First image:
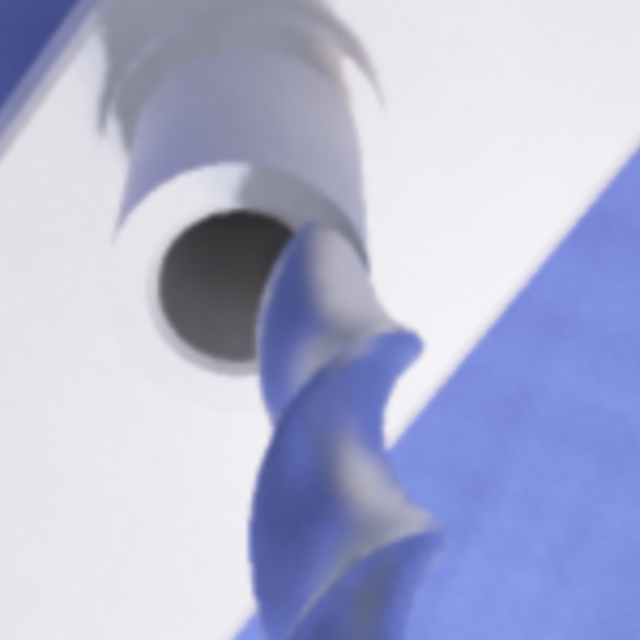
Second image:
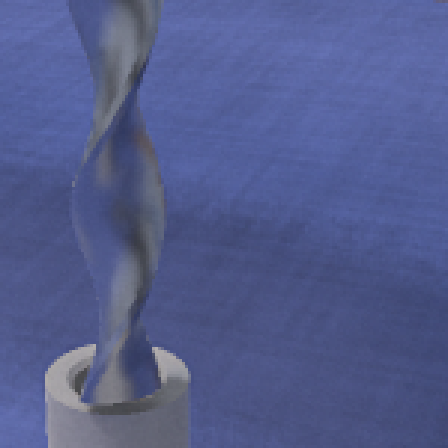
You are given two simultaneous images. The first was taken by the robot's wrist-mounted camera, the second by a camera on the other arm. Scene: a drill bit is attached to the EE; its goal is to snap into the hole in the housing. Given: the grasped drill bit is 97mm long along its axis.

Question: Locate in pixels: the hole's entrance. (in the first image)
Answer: x=238, y=290
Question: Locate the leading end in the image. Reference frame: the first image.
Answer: x=337, y=291
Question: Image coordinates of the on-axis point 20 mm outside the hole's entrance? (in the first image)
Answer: x=230, y=430
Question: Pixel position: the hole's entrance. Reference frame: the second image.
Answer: x=117, y=377
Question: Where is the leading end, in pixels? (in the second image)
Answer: x=121, y=391
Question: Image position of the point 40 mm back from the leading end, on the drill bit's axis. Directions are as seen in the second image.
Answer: x=114, y=13
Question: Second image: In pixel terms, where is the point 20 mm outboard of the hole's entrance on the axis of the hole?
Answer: x=113, y=206
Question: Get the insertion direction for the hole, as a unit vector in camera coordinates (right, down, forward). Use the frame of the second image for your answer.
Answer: [0.01, 0.91, 0.41]
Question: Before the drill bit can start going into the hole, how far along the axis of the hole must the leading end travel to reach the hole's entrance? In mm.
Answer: 1.6 mm
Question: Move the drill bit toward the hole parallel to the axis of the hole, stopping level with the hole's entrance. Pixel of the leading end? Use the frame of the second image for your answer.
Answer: x=121, y=405
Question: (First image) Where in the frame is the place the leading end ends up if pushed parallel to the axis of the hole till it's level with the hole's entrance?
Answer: x=337, y=282
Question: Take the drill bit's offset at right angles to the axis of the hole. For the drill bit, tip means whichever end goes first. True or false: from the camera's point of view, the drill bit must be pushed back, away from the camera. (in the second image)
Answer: True
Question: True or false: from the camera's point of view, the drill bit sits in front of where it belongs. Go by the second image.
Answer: True
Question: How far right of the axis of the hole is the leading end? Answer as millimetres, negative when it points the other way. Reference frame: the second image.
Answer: 0.4
